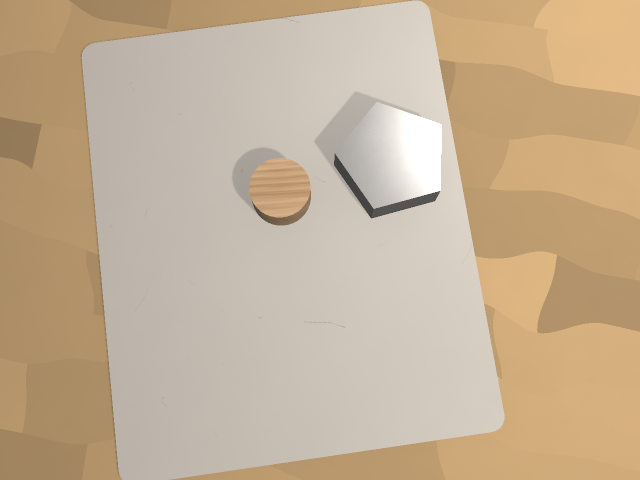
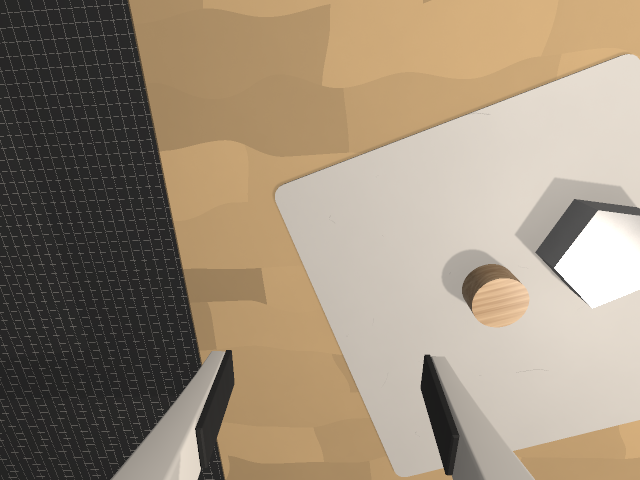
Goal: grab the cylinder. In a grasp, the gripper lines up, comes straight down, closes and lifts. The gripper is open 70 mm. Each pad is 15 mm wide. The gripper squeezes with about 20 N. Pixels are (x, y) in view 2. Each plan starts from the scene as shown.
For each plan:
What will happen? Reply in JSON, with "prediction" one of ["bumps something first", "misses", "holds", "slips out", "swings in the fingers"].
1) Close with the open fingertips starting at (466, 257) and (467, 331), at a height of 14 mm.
{"prediction": "slips out"}
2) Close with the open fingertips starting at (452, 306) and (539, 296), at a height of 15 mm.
{"prediction": "holds"}
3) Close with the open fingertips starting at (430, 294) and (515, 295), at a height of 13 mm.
{"prediction": "bumps something first"}
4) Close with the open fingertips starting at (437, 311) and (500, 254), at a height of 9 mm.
{"prediction": "slips out"}
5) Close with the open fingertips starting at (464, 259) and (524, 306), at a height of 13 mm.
{"prediction": "holds"}
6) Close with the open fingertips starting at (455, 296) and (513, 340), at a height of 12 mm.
{"prediction": "slips out"}
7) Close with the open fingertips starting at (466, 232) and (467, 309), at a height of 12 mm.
{"prediction": "bumps something first"}
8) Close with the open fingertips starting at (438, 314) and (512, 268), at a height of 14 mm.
{"prediction": "holds"}
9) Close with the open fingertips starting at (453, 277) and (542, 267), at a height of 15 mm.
{"prediction": "bumps something first"}
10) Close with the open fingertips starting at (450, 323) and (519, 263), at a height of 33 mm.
{"prediction": "misses"}
